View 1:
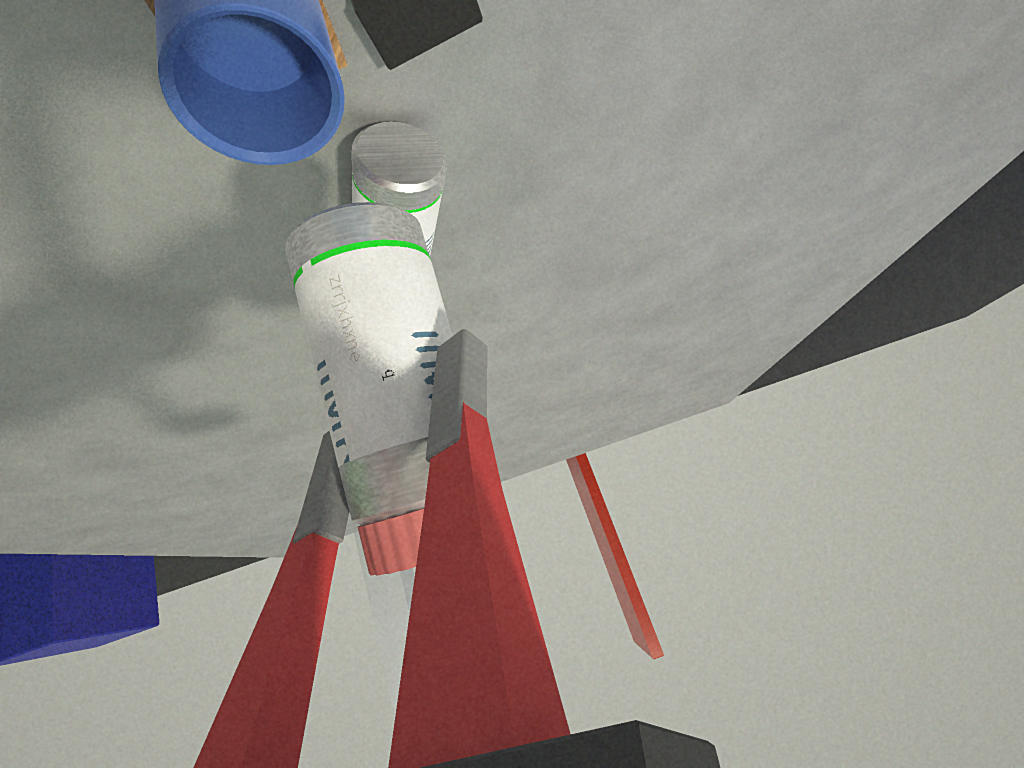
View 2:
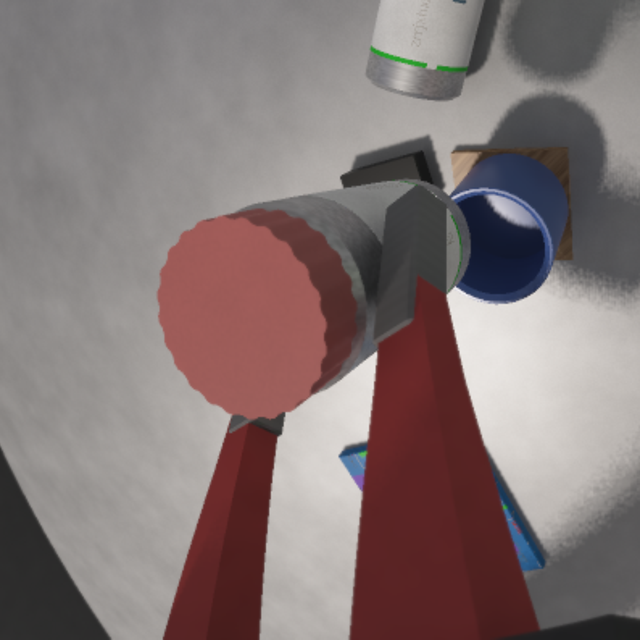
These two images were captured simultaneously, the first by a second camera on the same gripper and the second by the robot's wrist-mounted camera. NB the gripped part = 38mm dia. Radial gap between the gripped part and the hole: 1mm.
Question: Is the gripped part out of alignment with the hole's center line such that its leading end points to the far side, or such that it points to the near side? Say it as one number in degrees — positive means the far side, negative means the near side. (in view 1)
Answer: -16
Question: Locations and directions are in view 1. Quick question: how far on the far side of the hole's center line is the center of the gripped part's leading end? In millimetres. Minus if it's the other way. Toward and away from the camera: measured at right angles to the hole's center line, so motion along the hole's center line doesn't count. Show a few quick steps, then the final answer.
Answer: View 1: leading end at (354,235), hole at (258,96)
View 2: leading end at (410,242), hole at (489,248)
Let g be the gap along the axis, d the offset away from view 1's camera, and s the offset to the right in view 1
s ≈ 17.4 mm
In view 1 it looks 34.2 mm out along the axis: 0.55 g + 0.83 d - 0.07 s = 34.2
In view 2 it looks 9.8 mm out along the axis: 0.49 g - 0.84 d + 0.25 s = 9.8
Solving: g = 39.5 mm, d = 16.5 mm
=> +16.5
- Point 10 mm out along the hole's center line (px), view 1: (262,119)
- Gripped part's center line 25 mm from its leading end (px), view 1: (376,316)
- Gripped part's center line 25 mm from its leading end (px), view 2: (379,256)
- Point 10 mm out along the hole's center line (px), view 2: (482,260)
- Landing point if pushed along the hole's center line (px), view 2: (449,195)
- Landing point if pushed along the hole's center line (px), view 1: (331,143)
